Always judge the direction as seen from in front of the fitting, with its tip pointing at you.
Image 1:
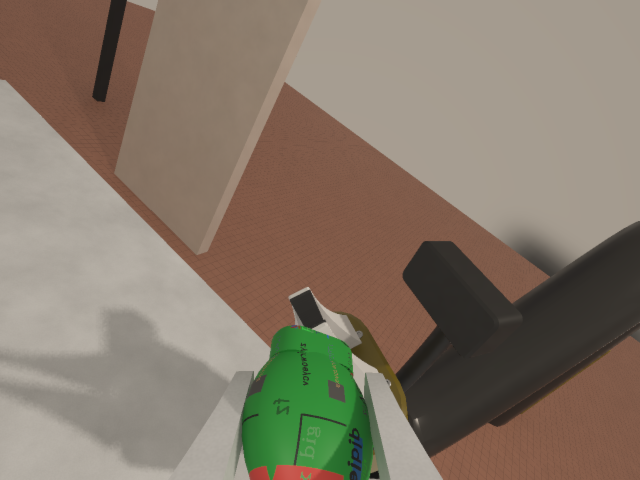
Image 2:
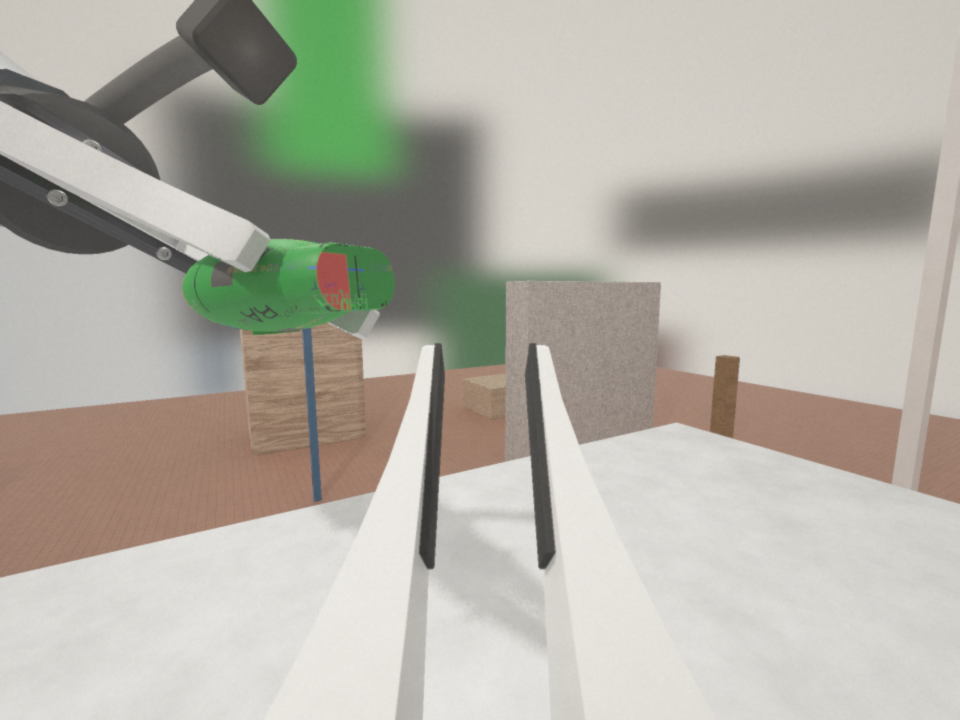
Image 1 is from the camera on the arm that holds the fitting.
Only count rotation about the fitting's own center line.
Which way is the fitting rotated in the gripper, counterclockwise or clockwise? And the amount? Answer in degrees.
Counterclockwise, 26.8 degrees
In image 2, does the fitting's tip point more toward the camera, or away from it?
Toward
